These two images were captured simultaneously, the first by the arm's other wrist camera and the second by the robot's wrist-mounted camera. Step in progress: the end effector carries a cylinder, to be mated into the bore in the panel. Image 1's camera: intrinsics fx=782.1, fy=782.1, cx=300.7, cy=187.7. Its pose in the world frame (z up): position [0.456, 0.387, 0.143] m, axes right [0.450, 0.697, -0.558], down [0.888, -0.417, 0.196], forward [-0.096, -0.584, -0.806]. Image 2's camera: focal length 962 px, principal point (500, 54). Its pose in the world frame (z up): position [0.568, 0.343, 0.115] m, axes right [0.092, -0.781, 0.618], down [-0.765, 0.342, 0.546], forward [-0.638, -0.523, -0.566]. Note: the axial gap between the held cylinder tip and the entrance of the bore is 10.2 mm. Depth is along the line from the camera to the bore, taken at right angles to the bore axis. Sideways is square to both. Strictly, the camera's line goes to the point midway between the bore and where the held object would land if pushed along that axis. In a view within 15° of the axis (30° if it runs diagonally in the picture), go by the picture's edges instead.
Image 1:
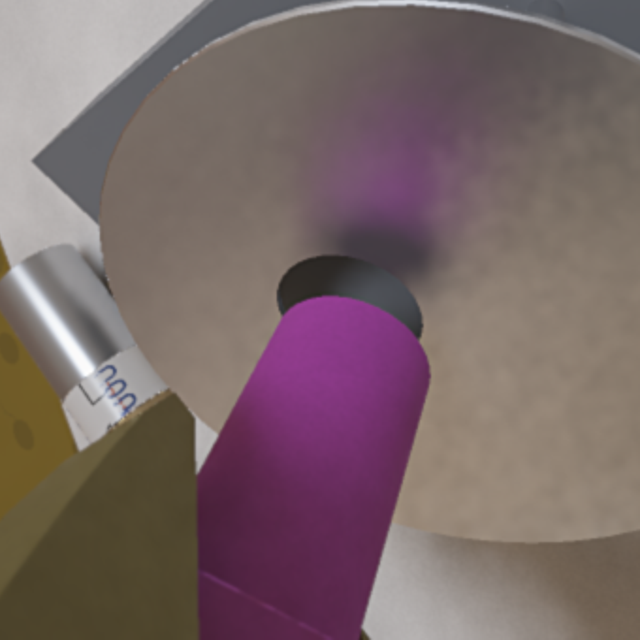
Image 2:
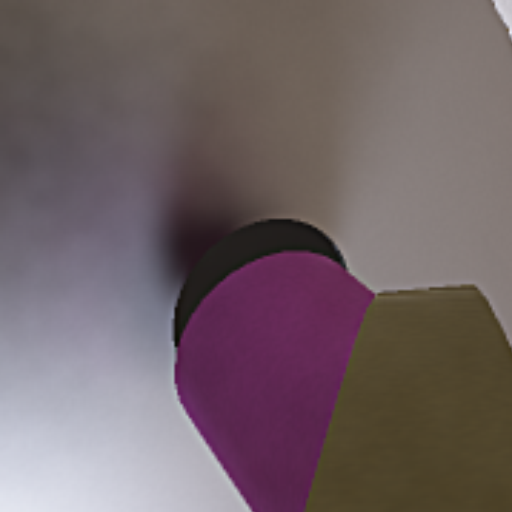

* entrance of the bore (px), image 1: (348, 313)
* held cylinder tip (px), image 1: (350, 360)
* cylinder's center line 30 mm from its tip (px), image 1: (274, 547)
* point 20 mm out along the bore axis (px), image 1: (310, 417)
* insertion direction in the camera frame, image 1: [0.29, -0.58, 0.76]
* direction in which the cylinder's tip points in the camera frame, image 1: [0.33, -0.51, 0.79]
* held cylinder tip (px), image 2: (275, 346)
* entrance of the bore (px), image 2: (266, 308)
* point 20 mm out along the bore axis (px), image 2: (340, 373)
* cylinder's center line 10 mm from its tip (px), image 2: (314, 388)
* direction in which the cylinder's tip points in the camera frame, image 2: [-0.59, -0.22, 0.78]
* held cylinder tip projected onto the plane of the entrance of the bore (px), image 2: (241, 314)
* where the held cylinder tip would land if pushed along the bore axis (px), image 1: (366, 310)

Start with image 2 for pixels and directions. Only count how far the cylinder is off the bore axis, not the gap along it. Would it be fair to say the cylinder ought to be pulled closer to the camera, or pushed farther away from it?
pushed

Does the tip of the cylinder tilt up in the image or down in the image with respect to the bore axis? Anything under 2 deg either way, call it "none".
up

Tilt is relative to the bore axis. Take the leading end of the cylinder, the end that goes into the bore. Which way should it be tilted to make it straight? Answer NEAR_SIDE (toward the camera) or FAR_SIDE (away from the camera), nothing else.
FAR_SIDE
